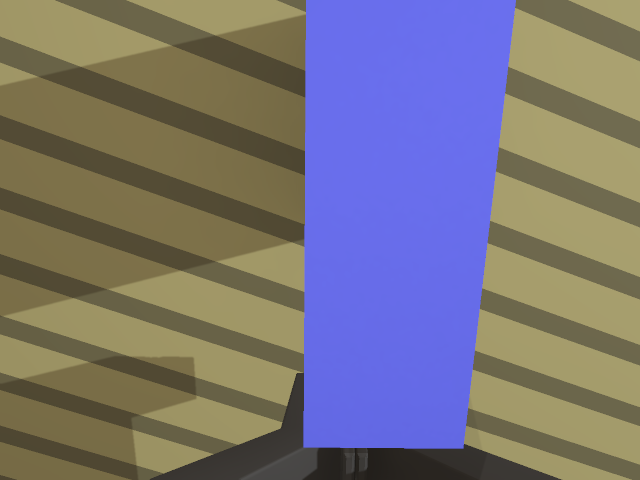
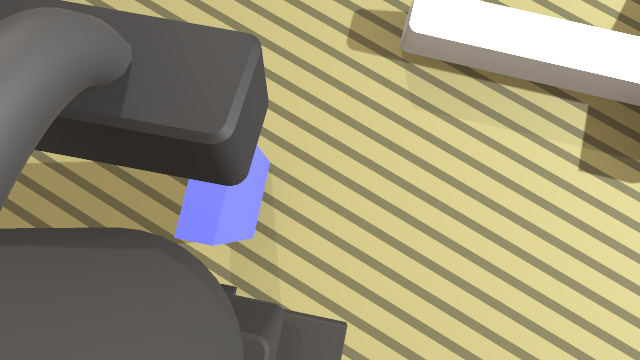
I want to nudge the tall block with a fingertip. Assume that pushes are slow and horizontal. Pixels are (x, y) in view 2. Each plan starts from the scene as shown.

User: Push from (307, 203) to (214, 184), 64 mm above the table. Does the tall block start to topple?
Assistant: Yes

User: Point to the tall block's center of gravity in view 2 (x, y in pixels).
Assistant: (233, 190)

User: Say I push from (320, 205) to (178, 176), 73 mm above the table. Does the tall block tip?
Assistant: Yes.
